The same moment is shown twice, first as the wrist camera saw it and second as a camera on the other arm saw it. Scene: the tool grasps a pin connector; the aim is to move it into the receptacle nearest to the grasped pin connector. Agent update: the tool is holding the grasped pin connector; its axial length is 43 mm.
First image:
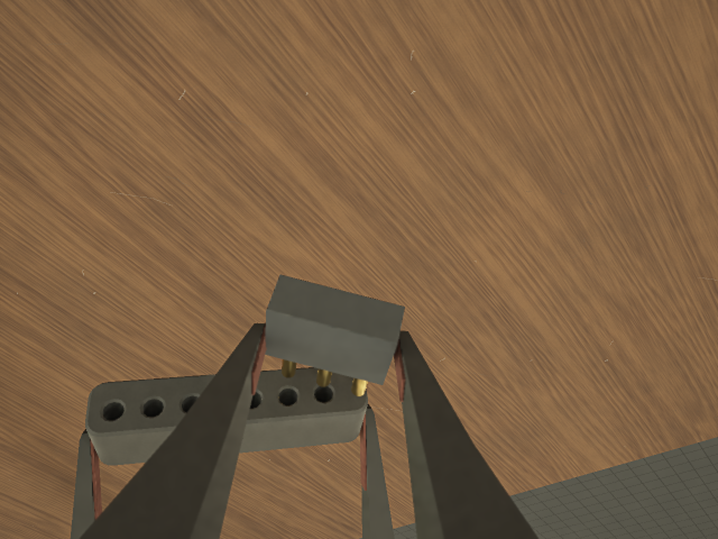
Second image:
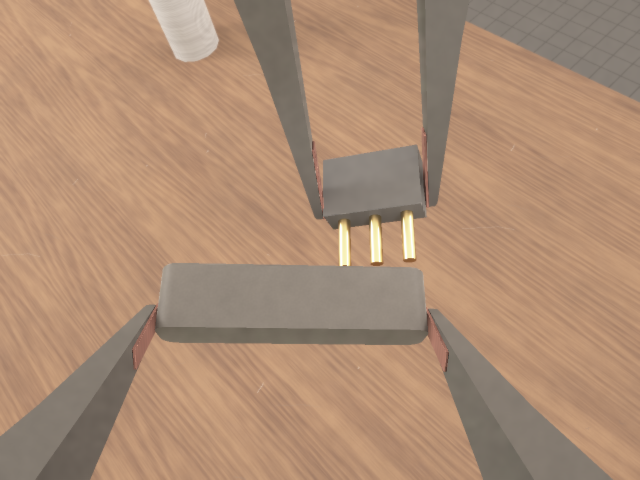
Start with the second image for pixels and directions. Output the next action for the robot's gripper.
Tilt the pin connector's rear end 3° to the far side, pivoting on its leading end. Turn it 21° counterclockwise, as seen from its rear end. Shift the pin connector 11 mm left and 3 mm to the near side. Then push it straight in.
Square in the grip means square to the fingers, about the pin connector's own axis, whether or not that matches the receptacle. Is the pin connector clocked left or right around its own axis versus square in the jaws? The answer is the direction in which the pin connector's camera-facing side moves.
Left
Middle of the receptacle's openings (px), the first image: (288, 395)
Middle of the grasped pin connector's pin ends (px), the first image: (323, 380)
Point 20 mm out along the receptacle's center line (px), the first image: (290, 364)
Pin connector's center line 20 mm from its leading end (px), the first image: (329, 350)
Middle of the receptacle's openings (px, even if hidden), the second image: (345, 274)
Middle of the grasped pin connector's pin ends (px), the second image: (376, 263)
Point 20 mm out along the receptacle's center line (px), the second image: (344, 223)
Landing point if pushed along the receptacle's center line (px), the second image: (377, 276)
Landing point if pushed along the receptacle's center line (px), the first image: (322, 388)
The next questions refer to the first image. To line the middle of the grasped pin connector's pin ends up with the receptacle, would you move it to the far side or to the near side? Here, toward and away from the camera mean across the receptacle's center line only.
Near side
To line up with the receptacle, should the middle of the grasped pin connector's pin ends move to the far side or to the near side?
Near side
